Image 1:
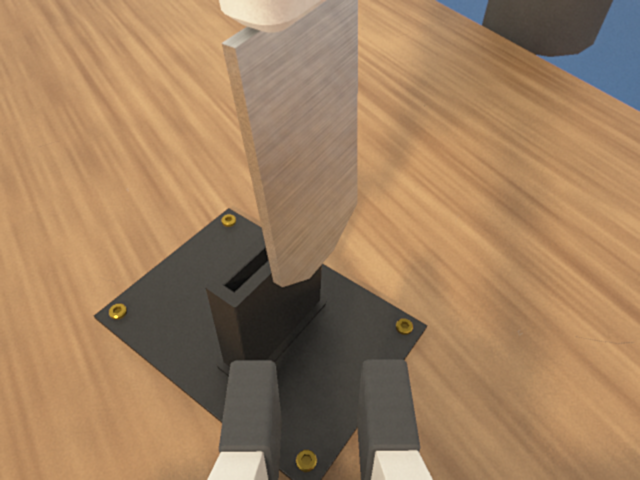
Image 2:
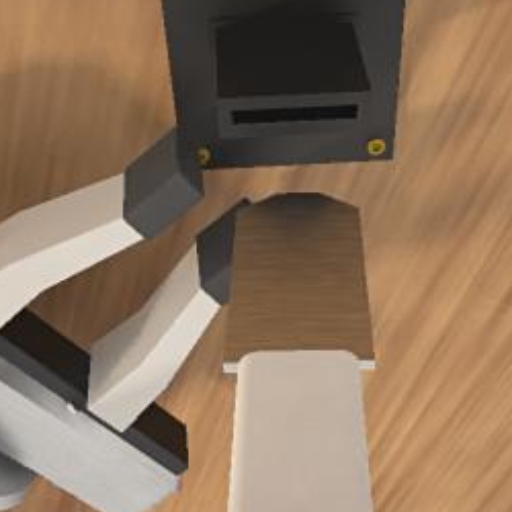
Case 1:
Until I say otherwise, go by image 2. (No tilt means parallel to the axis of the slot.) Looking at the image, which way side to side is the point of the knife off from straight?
Right
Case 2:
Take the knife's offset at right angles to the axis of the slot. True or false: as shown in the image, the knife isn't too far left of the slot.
False
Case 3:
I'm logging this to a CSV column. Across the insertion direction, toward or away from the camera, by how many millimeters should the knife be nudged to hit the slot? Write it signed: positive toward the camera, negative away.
16.0
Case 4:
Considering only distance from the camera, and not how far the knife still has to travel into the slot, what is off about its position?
It is too far from the camera
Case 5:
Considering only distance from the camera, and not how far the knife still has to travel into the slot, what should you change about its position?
Move it closer to the camera
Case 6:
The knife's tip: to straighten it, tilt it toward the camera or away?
Toward, by 3°.
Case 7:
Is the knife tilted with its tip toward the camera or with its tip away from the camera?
It's tilted 3° with its tip away from the camera.
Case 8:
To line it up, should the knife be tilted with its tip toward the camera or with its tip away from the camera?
Tilt it 3° with its tip toward the camera.
